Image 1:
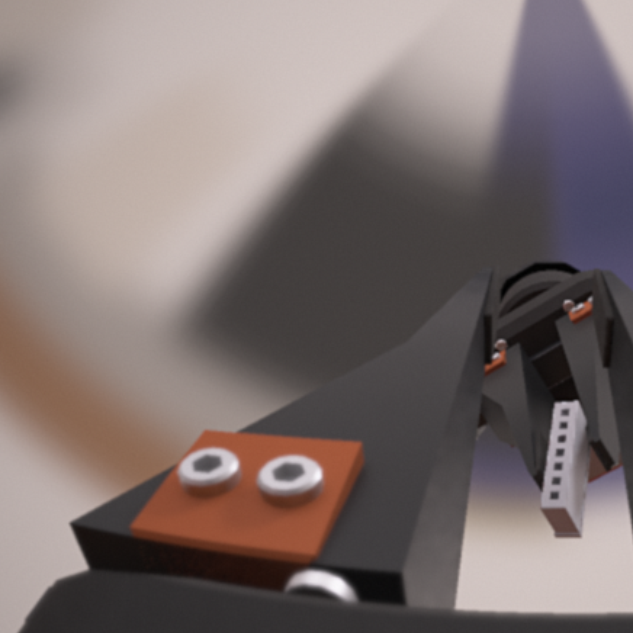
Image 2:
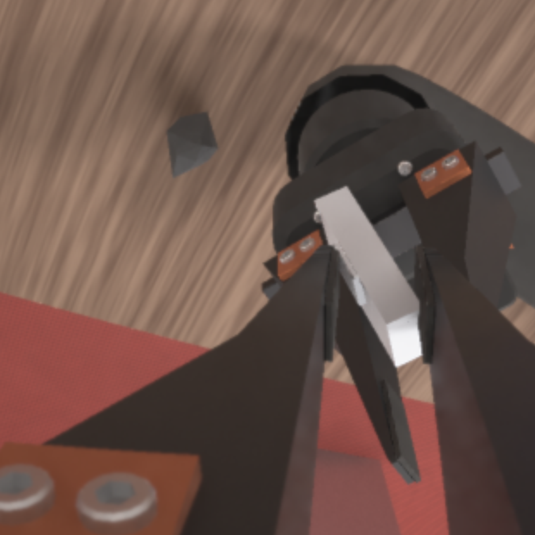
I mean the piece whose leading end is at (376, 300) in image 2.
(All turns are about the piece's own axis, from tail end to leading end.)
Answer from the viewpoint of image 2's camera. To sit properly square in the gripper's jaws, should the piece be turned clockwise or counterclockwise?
Clockwise

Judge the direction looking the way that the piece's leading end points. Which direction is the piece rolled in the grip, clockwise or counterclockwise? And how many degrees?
Counterclockwise, 25.7°

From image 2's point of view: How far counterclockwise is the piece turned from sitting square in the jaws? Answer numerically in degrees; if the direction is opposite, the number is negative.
25.7

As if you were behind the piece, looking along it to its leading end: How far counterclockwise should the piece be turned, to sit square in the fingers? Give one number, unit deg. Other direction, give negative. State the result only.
-25.7
